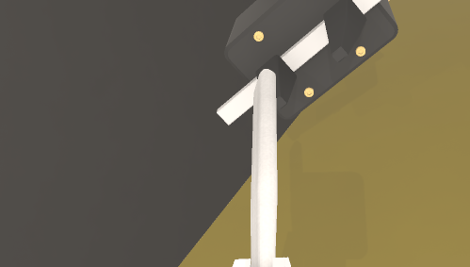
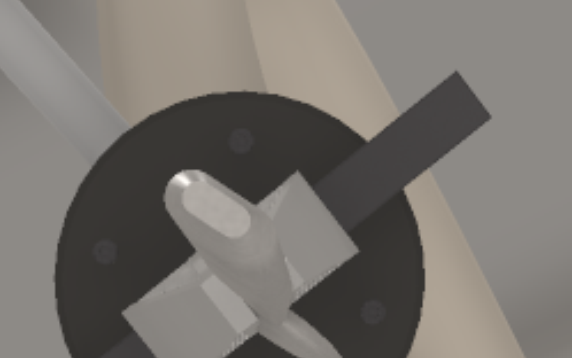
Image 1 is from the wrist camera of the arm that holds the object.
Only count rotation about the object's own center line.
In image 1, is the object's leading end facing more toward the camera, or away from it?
away
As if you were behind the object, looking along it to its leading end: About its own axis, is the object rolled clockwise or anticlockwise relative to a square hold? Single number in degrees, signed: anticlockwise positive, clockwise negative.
-18
